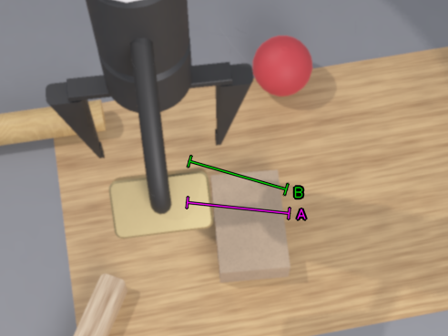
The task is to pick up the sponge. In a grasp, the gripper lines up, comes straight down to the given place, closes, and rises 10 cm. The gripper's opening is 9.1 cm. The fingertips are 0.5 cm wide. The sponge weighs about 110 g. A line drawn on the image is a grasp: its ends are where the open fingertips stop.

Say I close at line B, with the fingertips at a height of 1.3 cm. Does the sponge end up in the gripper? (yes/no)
no
